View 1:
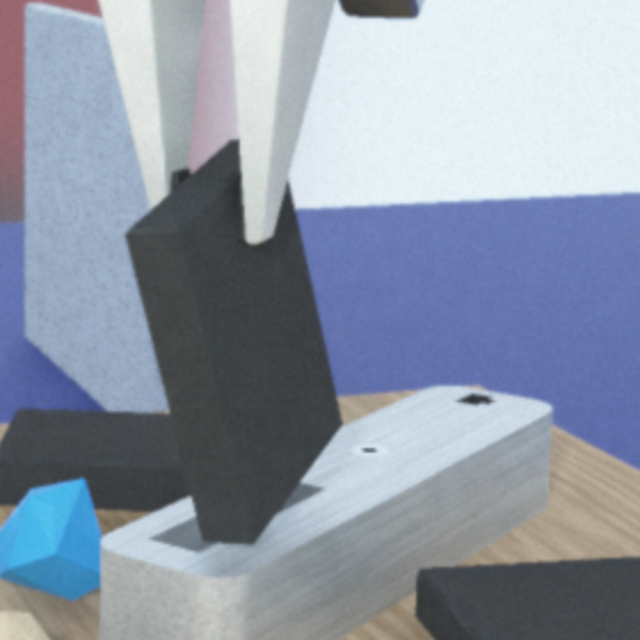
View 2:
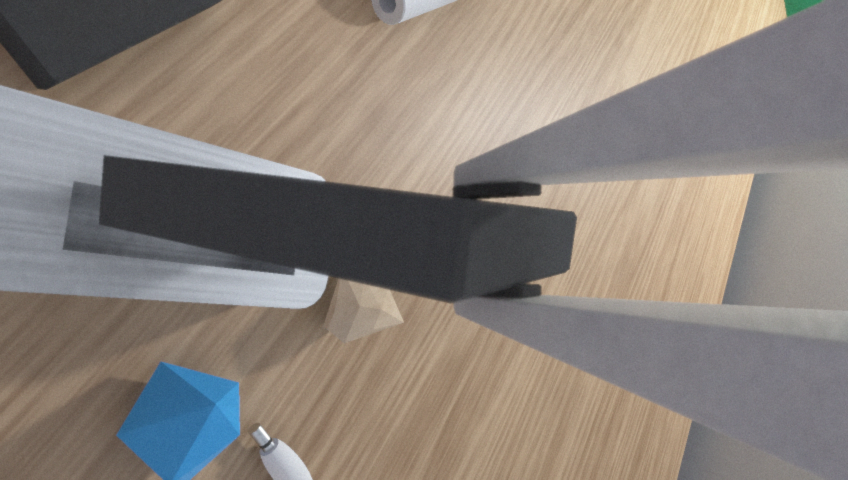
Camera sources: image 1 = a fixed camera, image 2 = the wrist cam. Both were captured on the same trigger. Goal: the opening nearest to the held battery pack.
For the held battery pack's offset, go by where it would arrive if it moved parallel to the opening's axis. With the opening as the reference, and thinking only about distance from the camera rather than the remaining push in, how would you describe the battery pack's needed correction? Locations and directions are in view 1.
Further from the camera
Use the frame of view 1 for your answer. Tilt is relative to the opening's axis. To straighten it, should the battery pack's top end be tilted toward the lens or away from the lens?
Away from the lens, 9.4 degrees.
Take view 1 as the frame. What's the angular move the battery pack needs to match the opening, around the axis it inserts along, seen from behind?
8.1 degrees clockwise
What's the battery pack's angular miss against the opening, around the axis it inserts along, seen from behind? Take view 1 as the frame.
8.1 degrees counterclockwise
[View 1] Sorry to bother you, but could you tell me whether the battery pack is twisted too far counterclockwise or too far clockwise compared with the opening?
Counterclockwise
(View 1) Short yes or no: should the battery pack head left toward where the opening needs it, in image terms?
Yes
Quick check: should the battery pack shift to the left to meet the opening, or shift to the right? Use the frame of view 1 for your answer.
It should shift to the left.
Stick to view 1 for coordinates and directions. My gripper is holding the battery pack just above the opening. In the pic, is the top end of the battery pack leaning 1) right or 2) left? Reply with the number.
2
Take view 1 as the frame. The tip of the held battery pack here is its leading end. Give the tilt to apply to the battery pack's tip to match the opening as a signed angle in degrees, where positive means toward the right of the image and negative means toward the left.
-13.3°
